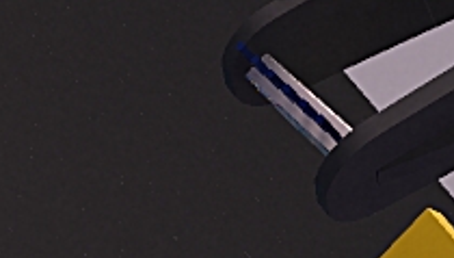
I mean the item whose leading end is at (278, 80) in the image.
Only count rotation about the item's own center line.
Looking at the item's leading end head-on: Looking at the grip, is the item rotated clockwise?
no
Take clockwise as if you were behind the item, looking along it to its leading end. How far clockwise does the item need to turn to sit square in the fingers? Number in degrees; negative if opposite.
-7
